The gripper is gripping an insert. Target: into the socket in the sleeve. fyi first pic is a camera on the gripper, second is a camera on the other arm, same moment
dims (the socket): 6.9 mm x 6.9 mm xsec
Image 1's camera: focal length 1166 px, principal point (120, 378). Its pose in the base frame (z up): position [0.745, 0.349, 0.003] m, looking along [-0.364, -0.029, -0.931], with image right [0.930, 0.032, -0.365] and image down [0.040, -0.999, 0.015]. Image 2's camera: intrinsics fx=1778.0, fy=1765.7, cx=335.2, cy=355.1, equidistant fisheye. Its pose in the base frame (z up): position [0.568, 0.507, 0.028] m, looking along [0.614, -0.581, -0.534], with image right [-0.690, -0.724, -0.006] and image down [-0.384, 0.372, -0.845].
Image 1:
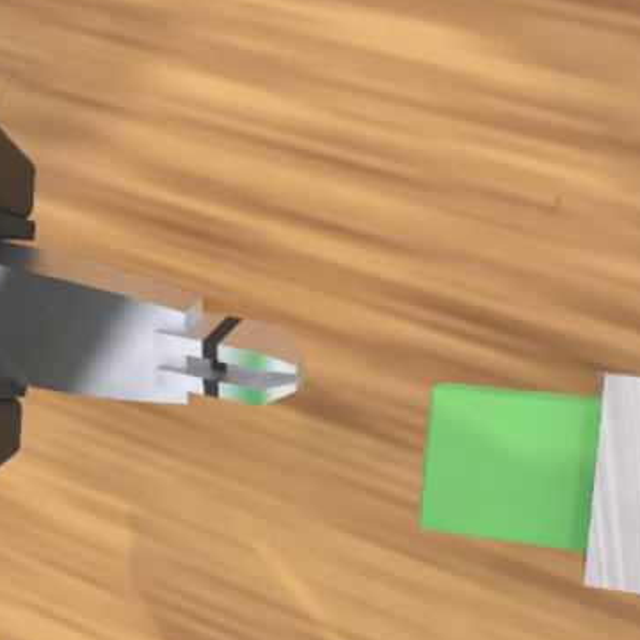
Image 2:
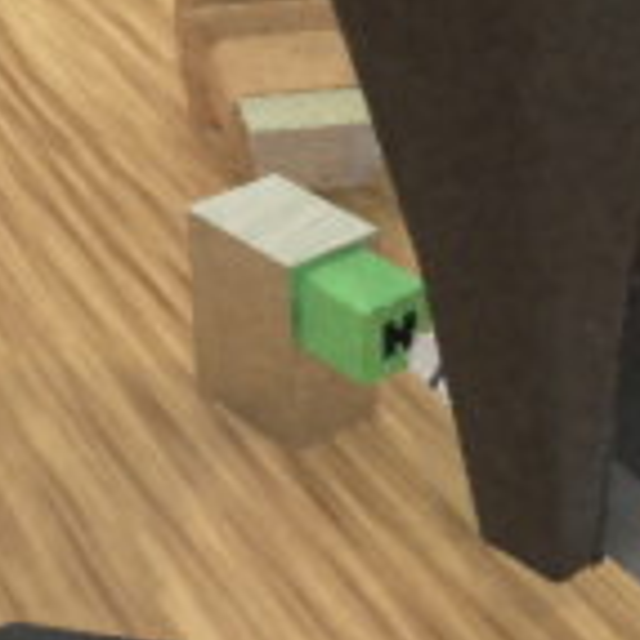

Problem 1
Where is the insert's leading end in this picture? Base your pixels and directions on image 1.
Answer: (301, 372)
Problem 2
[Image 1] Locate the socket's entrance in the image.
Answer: (431, 452)
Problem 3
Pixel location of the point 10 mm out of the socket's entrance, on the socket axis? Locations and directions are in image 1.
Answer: (333, 441)
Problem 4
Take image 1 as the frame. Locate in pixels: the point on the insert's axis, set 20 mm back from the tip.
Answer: (123, 336)
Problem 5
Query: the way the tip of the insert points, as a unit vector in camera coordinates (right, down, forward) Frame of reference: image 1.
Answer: [0.87, 0.19, -0.45]
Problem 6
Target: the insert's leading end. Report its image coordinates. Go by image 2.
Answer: (419, 341)
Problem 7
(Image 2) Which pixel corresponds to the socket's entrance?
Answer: (398, 336)
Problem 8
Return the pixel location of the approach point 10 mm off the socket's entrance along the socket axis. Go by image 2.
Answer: (443, 361)
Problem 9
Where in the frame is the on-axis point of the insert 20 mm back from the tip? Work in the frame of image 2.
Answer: (505, 414)
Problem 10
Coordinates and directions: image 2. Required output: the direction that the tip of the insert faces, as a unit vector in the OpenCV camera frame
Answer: [-0.57, -0.52, 0.63]
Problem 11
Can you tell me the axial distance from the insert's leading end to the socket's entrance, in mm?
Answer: 12
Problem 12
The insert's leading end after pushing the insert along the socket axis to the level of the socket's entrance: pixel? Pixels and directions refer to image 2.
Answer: (364, 309)
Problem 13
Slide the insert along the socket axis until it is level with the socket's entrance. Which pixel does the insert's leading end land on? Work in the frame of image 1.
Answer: (429, 384)
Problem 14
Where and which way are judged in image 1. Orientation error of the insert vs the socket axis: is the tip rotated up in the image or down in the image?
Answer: Down
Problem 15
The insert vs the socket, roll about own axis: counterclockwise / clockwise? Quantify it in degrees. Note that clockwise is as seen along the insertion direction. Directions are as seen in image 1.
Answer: 28 deg clockwise
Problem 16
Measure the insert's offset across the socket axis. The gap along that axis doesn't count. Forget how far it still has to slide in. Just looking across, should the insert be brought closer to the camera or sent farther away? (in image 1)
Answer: farther away
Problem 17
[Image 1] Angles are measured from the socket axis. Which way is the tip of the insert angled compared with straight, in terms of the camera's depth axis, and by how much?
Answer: Toward the camera, 6°
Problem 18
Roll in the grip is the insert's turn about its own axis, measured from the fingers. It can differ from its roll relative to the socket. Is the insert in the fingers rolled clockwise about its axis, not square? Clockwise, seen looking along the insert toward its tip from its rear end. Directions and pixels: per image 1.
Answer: Yes
